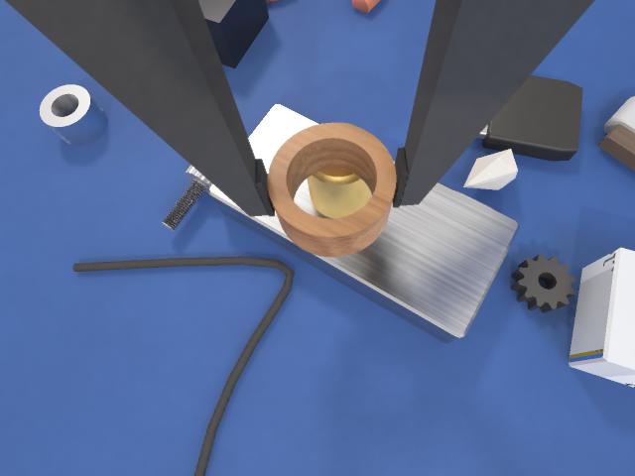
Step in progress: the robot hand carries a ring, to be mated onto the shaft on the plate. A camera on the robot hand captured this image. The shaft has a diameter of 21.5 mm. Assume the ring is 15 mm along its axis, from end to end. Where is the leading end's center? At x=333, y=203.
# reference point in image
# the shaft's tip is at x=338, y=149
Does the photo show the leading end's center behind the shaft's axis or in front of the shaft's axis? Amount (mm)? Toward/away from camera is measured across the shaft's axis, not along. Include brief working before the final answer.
Leading end at x=333, y=203, shaft at x=338, y=149
Gap along the axis ≈ 0.2 mm
Pushed straight on, it lands at x=333, y=204
Its miss has a component of 54.0 px toward the viewer
Scale that way ≈ 3.1 px/mm
Offset = 54.0 / 3.1 = 17.4 mm
So: in front, 17.4 mm

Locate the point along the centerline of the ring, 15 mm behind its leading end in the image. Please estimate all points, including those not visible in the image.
x=331, y=177

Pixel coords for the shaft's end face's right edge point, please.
x=369, y=148

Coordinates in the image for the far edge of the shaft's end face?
x=337, y=123

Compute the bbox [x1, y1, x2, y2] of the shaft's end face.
[308, 123, 369, 176]

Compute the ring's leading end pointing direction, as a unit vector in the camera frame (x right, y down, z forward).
[0.05, 0.35, 0.94]

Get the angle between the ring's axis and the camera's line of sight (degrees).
26°

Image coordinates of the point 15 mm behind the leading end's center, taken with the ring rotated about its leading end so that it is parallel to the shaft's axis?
x=331, y=177
